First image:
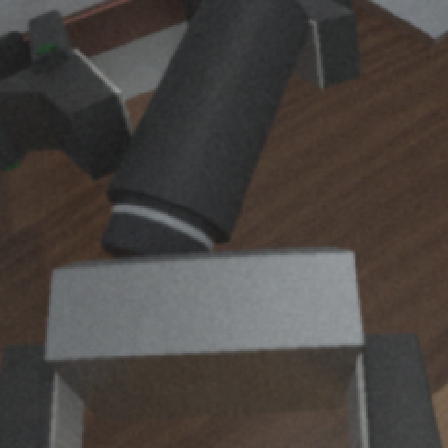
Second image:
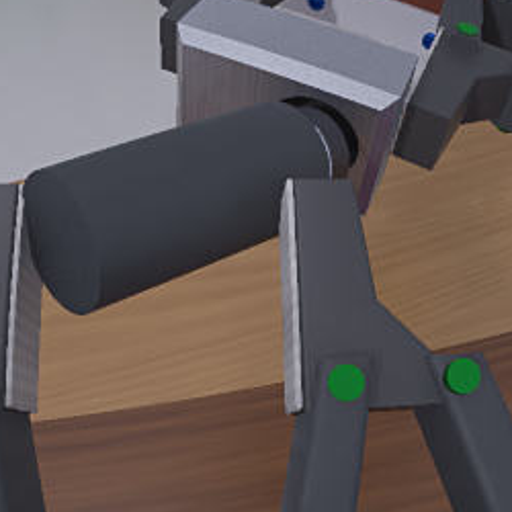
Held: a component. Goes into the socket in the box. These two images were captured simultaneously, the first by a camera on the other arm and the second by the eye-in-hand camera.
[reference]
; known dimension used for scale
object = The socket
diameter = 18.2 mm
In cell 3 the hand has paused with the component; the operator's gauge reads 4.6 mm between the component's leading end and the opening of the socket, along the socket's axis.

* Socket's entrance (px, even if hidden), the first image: [159, 291]
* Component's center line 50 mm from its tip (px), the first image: [256, 15]
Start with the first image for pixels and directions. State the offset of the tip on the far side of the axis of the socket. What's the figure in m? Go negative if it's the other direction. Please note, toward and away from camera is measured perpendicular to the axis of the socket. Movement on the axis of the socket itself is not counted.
-0.0004
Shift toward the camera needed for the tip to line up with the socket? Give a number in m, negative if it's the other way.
-0.0004
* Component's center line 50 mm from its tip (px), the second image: [64, 241]
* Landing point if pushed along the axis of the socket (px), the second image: [320, 138]
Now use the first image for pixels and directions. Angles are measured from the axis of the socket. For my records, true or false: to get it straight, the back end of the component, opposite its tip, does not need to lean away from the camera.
False
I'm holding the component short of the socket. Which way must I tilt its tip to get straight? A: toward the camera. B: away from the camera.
A
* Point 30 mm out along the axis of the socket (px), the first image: [163, 144]
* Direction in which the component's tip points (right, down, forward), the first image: [-0.34, 0.94, -0.04]
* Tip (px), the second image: [311, 154]
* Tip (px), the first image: [148, 265]
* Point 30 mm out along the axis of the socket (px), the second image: [241, 255]
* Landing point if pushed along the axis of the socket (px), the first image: [147, 290]
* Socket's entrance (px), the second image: [311, 138]
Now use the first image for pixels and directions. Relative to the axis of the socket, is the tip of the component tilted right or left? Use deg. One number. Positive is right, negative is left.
-20
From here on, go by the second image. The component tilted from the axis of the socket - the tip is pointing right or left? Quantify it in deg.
Right, 26°
